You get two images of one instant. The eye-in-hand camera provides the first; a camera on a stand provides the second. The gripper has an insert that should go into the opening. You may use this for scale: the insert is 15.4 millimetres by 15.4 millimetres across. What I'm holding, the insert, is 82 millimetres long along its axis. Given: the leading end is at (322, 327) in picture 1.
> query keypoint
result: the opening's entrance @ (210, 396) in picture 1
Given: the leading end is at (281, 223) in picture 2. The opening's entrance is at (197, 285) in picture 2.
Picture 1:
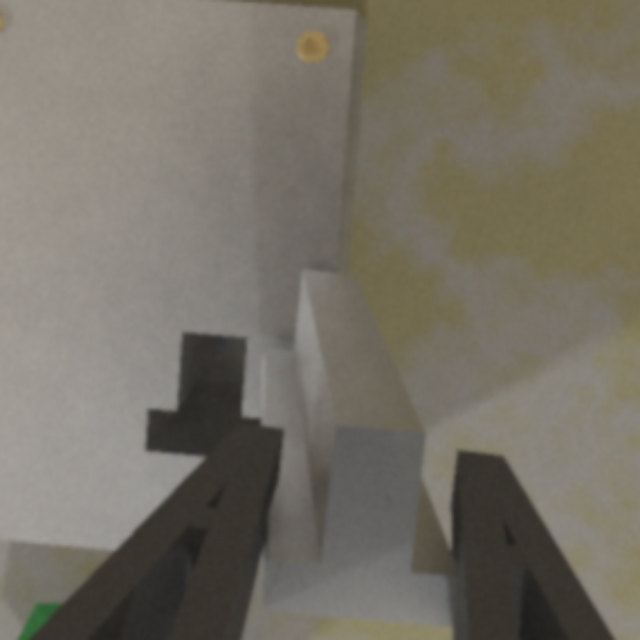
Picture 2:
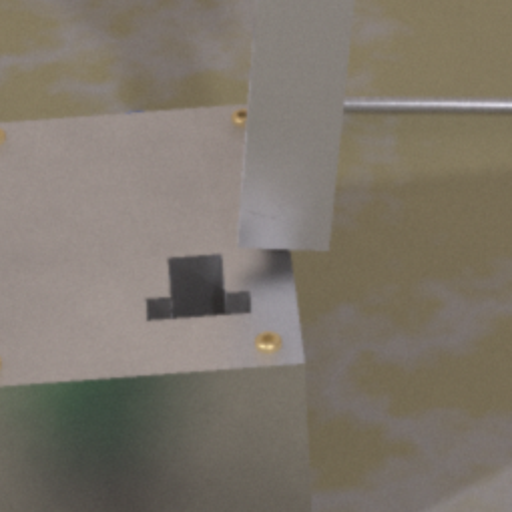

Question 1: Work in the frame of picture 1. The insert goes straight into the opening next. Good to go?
Not yet. Tilt the insert's tail end 6.6° to the left, pivoting on its leading end. Move the insert 16 mm to the left and 11 mm toward the bottom of the picture. Then slide it straight in.
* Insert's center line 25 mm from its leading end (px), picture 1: (332, 367)
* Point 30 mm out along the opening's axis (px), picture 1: (173, 453)
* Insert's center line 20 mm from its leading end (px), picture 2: (290, 124)
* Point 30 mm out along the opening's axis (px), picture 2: (186, 136)
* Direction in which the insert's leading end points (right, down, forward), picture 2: [-0.06, 0.81, 0.58]
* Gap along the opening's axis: 3 mm
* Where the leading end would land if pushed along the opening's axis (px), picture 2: (282, 239)
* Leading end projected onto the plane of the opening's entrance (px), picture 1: (324, 323)

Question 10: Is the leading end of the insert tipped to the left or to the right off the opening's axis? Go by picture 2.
Left

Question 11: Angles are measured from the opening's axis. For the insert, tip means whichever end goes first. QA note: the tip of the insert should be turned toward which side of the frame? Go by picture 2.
Right
